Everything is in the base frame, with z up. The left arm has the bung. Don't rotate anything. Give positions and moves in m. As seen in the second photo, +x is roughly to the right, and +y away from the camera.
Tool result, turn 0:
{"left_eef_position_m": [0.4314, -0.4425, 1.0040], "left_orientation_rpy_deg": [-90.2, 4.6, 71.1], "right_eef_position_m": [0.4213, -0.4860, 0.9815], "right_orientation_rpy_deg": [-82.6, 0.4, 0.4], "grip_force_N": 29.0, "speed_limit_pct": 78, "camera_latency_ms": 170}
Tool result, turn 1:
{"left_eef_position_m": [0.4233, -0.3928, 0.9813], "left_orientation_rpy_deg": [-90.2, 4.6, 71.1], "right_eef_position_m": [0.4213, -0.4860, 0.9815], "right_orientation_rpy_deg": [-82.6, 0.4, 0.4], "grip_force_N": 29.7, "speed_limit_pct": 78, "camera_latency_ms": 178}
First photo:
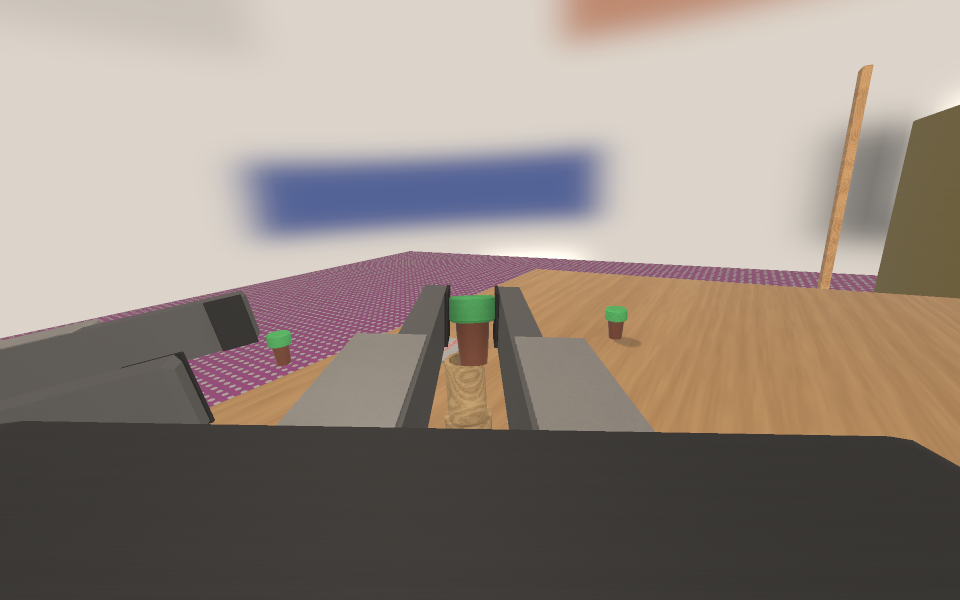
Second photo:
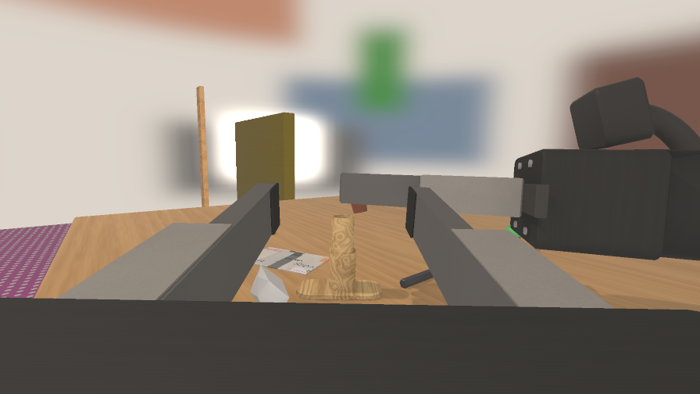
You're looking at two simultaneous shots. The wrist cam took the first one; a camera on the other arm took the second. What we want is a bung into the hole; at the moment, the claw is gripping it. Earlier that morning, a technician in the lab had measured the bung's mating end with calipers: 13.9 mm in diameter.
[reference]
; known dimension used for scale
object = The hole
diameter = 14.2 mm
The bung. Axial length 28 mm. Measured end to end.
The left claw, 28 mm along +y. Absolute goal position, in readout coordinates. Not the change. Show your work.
Now at [0.4233, -0.3928, 0.9813]
Move by [0.0000, 0.0280, 0.0000]
x: 0.4233 + 0.0000 = 0.4233
y: -0.3928 + 0.0280 = -0.3648
z: 0.9813 + 0.0000 = 0.9813
Final answer: [0.4233, -0.3648, 0.9813]
